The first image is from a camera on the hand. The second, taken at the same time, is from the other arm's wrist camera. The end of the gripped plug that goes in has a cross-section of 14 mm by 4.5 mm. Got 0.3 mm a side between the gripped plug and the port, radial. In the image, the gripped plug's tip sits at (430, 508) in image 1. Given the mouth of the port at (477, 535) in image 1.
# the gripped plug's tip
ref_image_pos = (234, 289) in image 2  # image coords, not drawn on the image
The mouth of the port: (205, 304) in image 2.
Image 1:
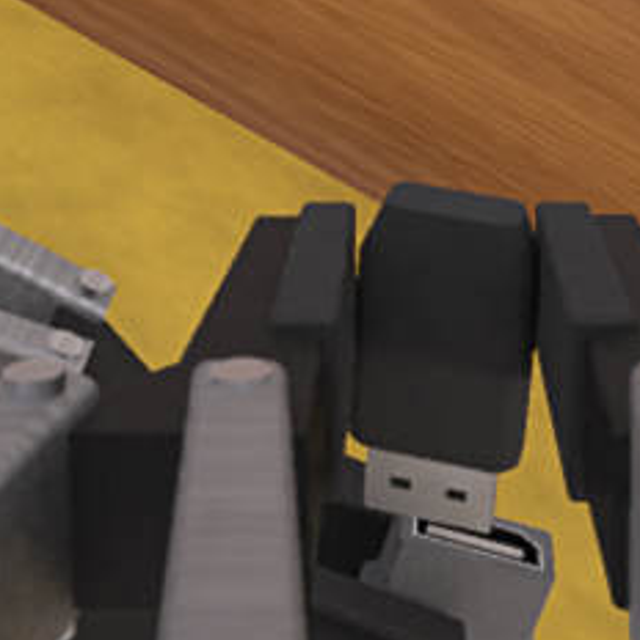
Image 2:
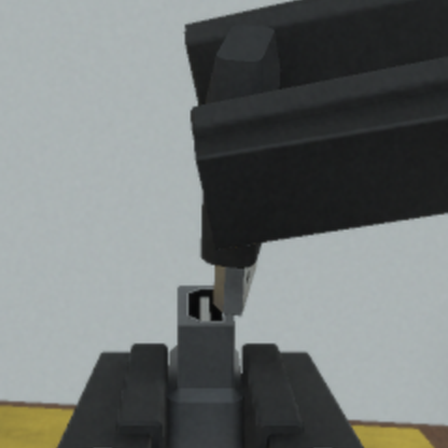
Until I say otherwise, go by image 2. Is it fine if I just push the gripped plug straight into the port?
No. Tilt the gripped plug's tail end 13 deg away from the viewer, pivoting on its tip. Twist it 12 deg anticlockwise, as seen from its tail end. Move the gripped plug 4.4 mm to the left and 7.0 mm away from the viewer. Then slide it straight in.
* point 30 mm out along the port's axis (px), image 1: (563, 317)
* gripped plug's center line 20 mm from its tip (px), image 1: (443, 353)
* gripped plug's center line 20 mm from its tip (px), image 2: (240, 167)
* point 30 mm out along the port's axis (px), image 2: (206, 112)
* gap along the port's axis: 5.0 mm
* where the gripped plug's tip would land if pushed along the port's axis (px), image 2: (234, 321)
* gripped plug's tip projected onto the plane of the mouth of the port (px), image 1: (417, 543)
